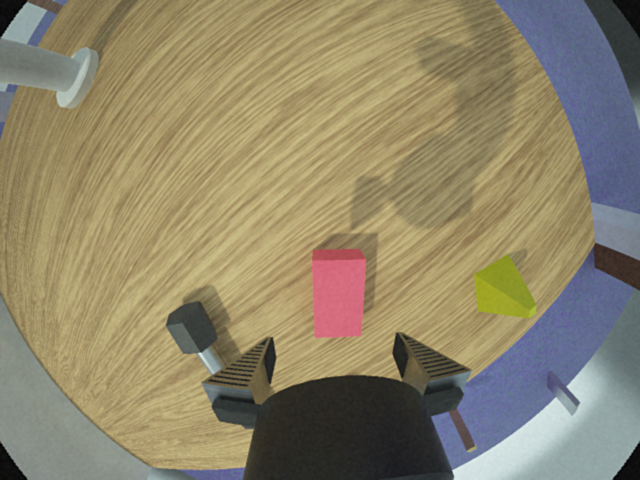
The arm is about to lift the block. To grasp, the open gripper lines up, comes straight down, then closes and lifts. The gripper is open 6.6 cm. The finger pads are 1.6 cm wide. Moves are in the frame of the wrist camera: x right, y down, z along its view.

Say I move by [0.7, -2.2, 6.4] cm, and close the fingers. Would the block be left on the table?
Yes.

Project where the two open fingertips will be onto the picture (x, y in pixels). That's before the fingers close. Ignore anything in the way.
[296, 287] and [379, 284]

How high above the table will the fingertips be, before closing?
3.2 cm

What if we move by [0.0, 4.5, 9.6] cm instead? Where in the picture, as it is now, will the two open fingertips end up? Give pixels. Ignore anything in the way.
[294, 346] and [361, 344]

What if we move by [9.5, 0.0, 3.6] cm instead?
[416, 321] and [485, 310]
